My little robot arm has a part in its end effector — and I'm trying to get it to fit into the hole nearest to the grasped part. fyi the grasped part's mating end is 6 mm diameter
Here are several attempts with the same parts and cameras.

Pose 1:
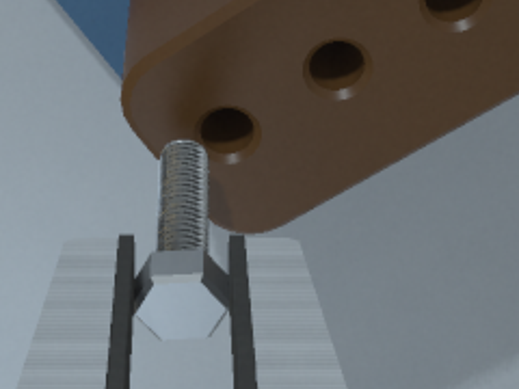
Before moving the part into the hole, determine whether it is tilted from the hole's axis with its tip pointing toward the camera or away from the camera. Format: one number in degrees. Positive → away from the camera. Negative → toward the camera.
-6

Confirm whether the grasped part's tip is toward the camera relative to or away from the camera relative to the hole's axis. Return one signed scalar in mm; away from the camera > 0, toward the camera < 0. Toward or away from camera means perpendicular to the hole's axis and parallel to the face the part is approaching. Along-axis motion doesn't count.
0.9

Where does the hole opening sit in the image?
[227, 134]

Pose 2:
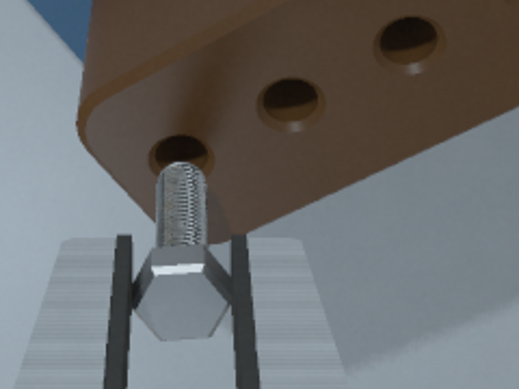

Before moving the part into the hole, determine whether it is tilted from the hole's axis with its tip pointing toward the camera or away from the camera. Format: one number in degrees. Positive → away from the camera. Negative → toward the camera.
12

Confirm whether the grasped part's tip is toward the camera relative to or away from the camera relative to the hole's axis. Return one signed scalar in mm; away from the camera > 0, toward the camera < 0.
0.1

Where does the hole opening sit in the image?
[181, 160]

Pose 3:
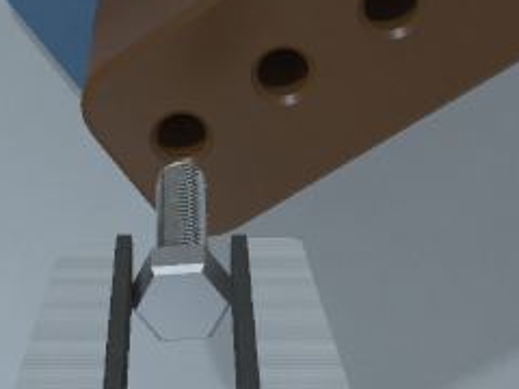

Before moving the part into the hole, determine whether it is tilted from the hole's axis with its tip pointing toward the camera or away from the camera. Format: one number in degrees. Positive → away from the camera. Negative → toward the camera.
0

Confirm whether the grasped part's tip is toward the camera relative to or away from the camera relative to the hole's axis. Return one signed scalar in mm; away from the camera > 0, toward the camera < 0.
0.0

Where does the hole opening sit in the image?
[181, 139]

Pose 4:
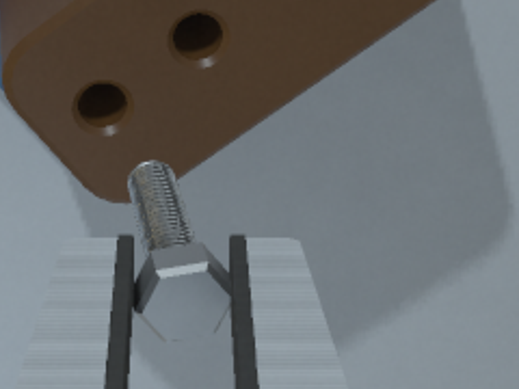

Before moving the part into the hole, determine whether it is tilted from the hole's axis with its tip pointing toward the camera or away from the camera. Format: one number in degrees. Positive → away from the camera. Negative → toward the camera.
-1

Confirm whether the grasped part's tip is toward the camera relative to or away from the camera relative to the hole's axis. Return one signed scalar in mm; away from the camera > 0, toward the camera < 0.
2.0

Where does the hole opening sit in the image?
[103, 108]
